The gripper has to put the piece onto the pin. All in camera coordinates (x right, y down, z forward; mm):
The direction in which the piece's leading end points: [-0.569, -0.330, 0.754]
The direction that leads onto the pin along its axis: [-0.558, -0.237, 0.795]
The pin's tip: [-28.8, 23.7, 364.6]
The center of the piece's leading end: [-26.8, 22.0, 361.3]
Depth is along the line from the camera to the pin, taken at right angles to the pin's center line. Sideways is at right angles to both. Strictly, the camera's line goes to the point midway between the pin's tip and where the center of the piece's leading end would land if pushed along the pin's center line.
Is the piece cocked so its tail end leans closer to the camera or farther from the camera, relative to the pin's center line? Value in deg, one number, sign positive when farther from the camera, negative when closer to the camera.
4.2

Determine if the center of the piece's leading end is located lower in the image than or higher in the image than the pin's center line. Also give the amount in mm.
Higher, 2.2 mm

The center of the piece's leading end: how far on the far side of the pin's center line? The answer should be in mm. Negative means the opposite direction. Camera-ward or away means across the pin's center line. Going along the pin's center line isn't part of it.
-1.4

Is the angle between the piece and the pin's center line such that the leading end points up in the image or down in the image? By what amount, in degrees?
Up, 4.0°
